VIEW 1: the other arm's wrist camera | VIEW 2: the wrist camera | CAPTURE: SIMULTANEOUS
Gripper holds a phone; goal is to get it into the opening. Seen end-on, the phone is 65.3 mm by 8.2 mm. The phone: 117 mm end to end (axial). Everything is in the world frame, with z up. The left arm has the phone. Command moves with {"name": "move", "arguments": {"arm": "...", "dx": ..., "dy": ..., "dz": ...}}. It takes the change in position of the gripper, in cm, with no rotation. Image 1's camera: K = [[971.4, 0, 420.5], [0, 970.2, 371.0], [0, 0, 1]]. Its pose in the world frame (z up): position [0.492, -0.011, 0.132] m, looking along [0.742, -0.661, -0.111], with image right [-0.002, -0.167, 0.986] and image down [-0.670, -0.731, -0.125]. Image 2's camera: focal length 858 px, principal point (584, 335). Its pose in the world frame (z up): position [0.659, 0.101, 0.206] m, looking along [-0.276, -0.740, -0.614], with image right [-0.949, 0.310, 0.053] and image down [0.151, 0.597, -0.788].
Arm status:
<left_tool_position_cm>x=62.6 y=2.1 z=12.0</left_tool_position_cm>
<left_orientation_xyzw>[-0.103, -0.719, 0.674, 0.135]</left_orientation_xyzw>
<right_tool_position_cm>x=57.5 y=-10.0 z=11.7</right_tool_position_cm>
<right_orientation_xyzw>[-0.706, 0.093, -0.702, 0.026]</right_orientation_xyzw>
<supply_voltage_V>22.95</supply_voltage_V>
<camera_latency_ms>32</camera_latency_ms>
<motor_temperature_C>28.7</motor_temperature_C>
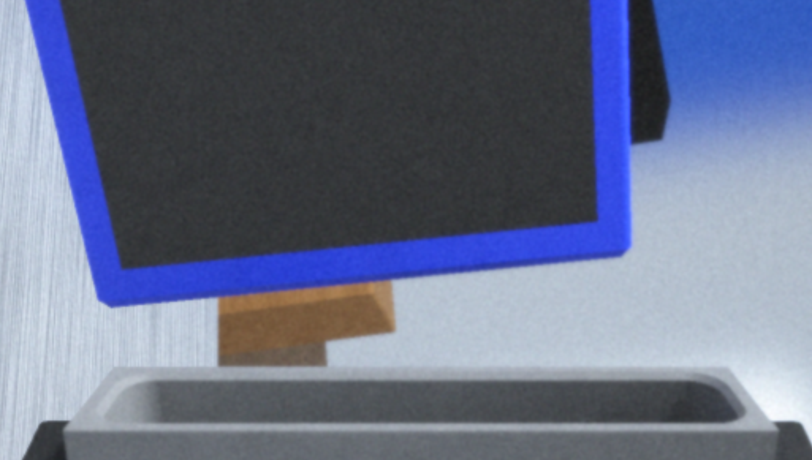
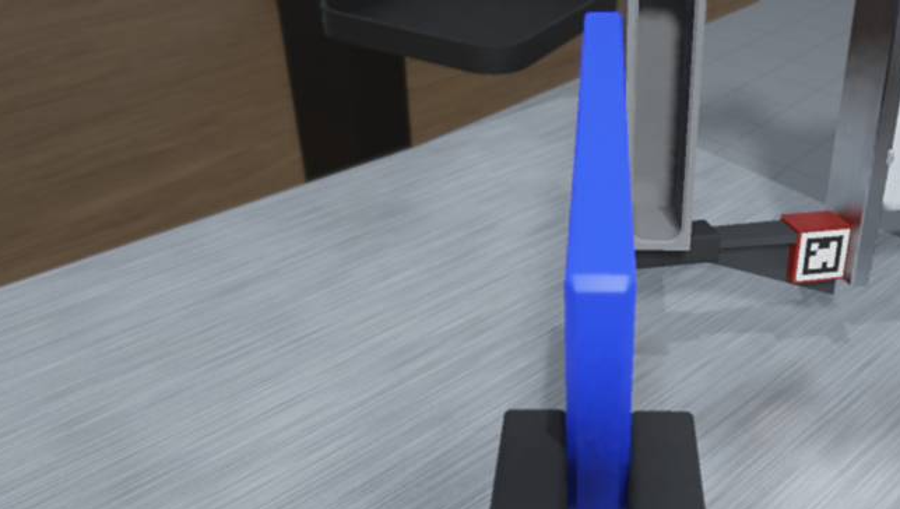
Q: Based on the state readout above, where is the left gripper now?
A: x=62.6 y=2.1 z=12.0
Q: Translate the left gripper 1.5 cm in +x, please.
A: {"name": "move", "arguments": {"arm": "left", "dx": 1.5, "dy": 0.0, "dz": 0.0}}
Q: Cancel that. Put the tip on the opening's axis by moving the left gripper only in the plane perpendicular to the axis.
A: {"name": "move", "arguments": {"arm": "left", "dx": -1.4, "dy": 0.4, "dz": 0.8}}
